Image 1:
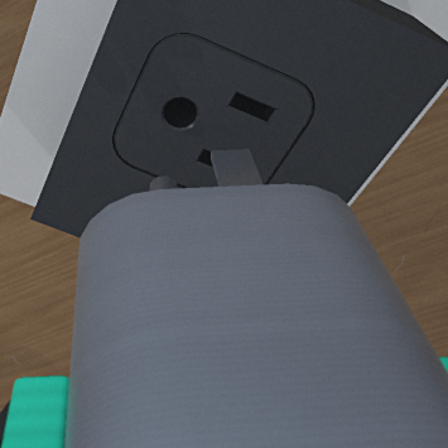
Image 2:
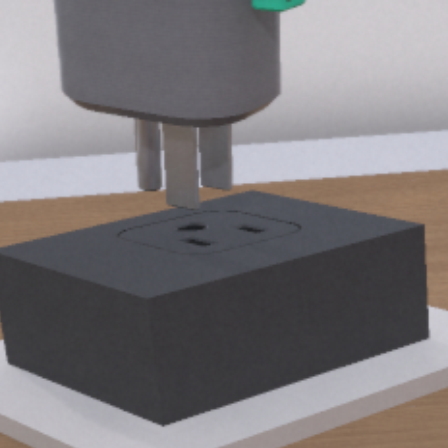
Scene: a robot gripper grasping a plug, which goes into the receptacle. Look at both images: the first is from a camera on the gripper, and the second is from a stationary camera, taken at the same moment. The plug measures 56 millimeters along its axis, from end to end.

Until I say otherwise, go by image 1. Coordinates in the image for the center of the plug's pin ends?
(197, 183)
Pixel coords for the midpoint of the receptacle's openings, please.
(209, 126)
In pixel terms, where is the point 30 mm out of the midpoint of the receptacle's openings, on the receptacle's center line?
(218, 234)
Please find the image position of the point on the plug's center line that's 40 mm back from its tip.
(248, 413)
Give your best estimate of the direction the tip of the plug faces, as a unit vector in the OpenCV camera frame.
[-0.04, -0.56, 0.83]
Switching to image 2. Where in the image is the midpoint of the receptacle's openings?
(209, 231)
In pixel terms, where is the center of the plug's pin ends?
(176, 193)
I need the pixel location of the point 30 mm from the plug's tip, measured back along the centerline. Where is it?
(169, 31)
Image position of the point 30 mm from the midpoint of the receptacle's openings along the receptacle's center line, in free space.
(191, 72)
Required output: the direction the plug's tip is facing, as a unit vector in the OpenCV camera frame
[-0.03, 0.84, 0.54]
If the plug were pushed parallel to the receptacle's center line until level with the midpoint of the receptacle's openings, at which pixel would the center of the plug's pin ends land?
(182, 238)
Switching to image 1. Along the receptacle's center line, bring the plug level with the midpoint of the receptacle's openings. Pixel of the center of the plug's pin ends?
(196, 157)
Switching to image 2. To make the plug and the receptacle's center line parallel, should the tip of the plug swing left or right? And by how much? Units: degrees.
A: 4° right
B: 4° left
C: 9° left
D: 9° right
A
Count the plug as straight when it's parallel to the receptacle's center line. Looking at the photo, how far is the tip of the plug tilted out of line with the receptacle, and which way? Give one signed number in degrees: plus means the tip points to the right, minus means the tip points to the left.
-4°
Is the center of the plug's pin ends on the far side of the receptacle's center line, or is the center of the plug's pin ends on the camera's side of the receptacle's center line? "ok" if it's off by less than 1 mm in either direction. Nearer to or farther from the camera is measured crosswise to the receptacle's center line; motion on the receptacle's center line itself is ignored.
Camera's side
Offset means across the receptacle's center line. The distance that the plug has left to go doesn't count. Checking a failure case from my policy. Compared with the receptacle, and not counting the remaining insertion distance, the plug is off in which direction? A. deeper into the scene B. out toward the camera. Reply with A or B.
B
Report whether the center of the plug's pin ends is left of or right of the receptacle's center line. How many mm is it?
Left, 5.3 mm
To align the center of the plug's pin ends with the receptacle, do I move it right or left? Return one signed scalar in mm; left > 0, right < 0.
-5.3
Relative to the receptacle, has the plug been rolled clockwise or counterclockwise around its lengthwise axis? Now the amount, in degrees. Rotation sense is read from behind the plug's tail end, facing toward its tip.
Counterclockwise, 24°
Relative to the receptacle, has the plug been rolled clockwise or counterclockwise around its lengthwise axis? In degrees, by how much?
Counterclockwise, 24°
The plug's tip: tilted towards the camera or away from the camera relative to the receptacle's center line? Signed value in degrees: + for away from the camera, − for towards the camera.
7
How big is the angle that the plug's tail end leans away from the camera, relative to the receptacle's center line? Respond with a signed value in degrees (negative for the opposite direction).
-7
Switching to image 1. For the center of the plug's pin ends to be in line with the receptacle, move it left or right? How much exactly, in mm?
Right, 2.7 mm
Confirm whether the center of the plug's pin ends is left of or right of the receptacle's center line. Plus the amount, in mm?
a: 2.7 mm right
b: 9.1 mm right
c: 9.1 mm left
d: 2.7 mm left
d
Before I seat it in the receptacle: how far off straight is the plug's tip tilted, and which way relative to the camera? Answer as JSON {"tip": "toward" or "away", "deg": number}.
{"tip": "toward", "deg": 5}
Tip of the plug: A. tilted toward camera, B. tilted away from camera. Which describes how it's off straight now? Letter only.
A
